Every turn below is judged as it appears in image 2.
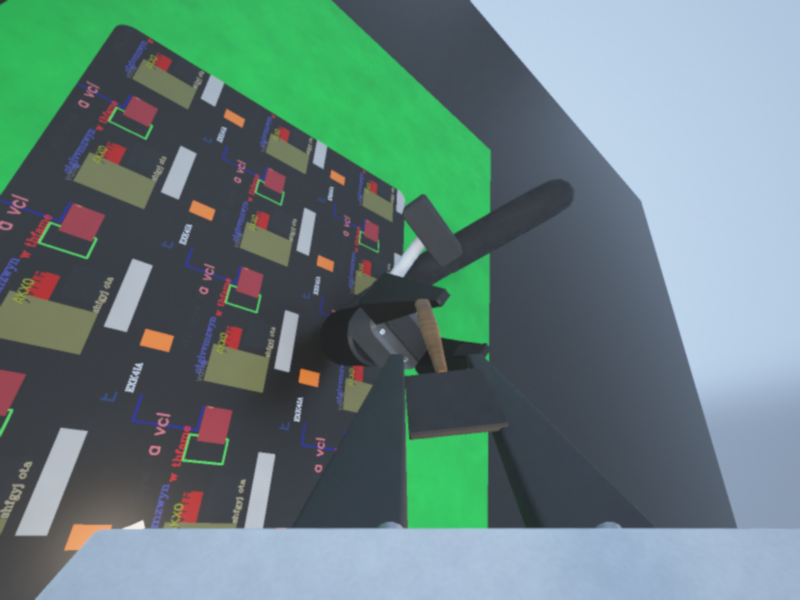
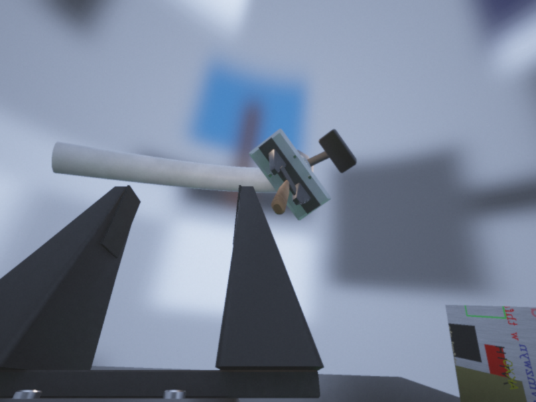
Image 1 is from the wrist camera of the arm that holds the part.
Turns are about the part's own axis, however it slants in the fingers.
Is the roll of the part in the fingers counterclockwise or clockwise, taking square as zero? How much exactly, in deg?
clockwise, 6°
